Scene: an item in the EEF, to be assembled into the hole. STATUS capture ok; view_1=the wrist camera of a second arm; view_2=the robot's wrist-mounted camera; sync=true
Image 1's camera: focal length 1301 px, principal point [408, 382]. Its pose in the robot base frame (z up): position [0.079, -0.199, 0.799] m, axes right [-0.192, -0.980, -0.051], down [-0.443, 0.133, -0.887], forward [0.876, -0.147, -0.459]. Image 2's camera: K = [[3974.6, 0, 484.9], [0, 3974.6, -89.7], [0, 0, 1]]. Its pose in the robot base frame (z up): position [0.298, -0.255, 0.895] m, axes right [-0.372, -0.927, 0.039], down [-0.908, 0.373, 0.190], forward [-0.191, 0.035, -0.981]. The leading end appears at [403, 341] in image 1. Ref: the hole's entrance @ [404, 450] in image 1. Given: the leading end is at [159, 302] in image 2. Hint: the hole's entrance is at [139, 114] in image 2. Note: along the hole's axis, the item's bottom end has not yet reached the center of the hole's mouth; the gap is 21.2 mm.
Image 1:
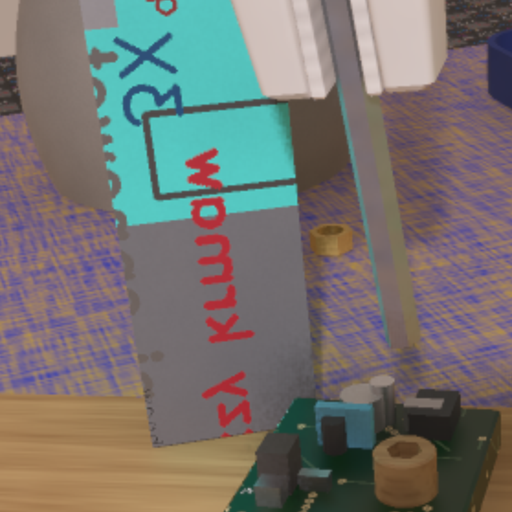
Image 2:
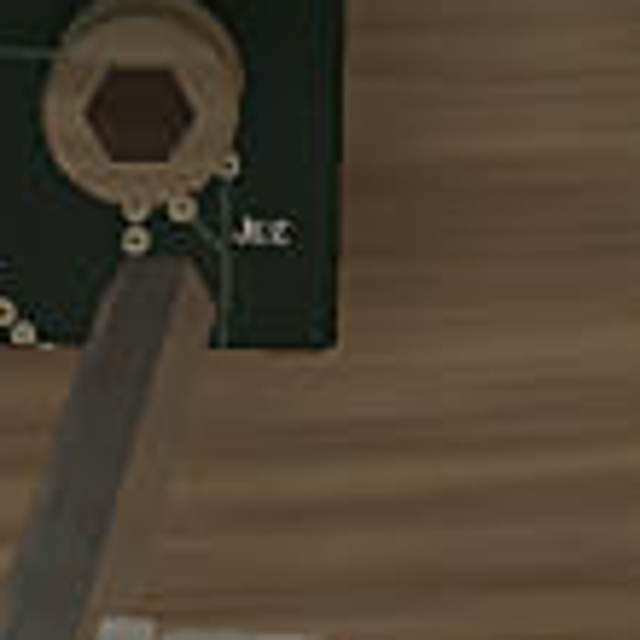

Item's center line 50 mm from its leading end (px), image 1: [343, 12]
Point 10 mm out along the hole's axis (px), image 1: [400, 394]
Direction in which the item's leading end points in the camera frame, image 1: [0.15, 0.83, 0.54]
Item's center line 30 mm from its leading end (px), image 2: [68, 602]
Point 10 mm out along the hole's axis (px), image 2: [130, 163]
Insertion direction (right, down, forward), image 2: [-0.04, -0.19, 0.98]
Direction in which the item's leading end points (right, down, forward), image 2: [0.04, -0.30, 0.95]
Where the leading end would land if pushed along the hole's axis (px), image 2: [176, 186]
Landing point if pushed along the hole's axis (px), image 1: [411, 463]

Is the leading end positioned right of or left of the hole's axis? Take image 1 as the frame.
Right

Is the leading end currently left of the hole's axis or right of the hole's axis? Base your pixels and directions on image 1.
Right

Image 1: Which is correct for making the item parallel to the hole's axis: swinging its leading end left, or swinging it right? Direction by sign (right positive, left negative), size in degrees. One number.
-6

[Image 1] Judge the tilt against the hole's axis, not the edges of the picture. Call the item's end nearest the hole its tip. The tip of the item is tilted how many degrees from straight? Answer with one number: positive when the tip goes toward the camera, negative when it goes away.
-6°

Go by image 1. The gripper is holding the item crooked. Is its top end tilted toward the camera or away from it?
toward

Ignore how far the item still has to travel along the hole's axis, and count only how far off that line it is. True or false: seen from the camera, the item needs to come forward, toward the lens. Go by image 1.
False

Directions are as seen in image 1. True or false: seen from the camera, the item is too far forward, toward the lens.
True

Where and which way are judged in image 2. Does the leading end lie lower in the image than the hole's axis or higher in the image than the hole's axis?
Lower

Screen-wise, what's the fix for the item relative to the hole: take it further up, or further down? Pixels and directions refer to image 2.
Take it further up on the screen.

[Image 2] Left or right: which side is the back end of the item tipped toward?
Left
